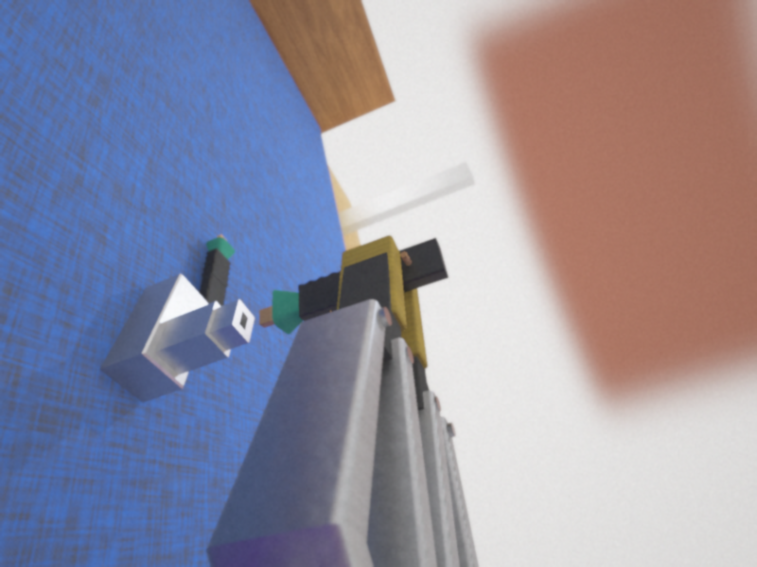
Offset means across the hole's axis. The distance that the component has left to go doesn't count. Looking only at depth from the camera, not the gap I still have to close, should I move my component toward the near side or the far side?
Toward the far side.

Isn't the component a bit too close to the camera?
Yes

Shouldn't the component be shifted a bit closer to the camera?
No

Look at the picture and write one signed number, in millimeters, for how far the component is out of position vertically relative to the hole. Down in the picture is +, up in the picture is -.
+2 mm

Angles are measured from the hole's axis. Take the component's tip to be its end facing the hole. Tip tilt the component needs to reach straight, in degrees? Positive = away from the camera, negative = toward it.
-5°
